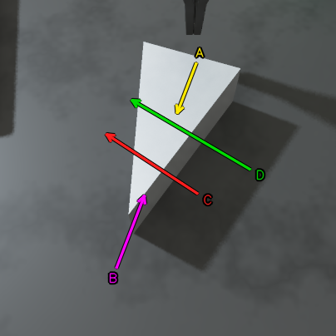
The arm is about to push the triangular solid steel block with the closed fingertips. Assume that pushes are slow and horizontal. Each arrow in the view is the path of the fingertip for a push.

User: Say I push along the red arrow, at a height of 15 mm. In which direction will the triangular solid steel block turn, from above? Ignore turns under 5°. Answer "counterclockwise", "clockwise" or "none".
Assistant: clockwise
